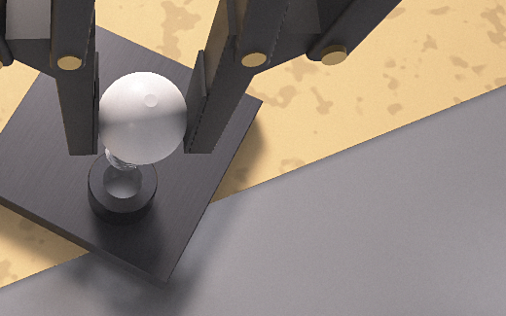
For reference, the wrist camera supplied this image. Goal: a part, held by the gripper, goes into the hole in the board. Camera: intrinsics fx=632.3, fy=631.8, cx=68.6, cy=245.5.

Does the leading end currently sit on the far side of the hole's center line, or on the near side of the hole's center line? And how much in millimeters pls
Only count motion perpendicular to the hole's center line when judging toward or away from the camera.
Far side, 3.4 mm
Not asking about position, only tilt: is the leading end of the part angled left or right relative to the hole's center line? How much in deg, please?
Left, 7°
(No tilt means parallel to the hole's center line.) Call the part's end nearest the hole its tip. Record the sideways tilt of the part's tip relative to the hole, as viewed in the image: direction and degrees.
Left, 7°
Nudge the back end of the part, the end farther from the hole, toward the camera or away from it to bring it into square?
Away from it
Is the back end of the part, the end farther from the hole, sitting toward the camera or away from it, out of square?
Toward the camera
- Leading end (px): [125, 152]
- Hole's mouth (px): [122, 179]
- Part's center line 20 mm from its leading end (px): [137, 127]
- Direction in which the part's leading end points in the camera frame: [-0.08, 0.18, 0.98]
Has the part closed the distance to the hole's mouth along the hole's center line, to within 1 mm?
No
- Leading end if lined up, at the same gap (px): [125, 163]
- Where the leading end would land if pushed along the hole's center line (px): [122, 169]
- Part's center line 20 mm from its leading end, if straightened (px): [129, 119]
